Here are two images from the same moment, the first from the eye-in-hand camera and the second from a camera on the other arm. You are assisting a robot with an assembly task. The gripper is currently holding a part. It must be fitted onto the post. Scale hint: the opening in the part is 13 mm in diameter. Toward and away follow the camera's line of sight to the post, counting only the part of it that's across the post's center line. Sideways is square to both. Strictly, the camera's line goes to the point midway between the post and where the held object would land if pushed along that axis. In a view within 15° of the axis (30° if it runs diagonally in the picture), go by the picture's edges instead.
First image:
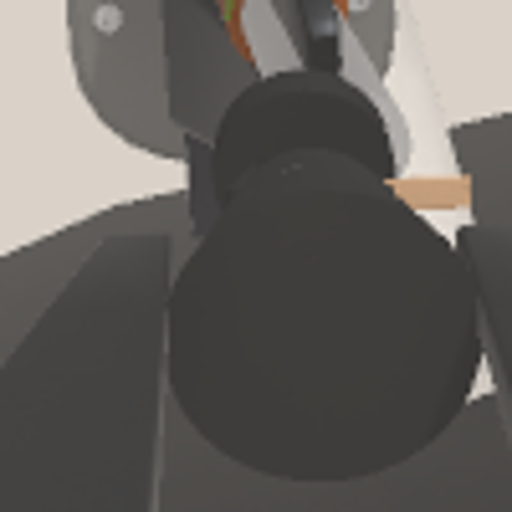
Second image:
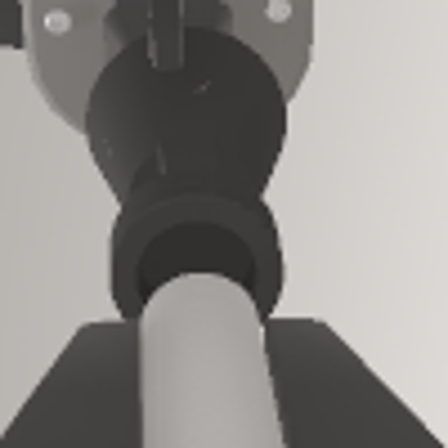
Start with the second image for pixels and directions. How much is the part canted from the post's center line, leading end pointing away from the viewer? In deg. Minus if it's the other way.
+5
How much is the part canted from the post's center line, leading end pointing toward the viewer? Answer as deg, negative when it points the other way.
-5
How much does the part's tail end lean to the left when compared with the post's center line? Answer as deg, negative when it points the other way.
-1
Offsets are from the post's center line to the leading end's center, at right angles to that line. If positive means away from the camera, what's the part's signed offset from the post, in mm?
-6 mm
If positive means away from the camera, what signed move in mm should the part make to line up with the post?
+6 mm
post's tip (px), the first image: [353, 148]
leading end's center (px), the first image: [302, 152]
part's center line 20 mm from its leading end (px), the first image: [309, 219]
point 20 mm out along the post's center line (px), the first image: [383, 210]
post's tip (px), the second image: [199, 328]
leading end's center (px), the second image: [196, 276]
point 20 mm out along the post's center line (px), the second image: [193, 267]
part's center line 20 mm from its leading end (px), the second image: [192, 205]
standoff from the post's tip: 1 mm
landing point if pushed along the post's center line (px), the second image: [197, 279]
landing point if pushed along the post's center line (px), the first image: [301, 150]
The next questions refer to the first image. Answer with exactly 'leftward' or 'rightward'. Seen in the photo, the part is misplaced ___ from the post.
leftward
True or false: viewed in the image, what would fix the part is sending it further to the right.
True
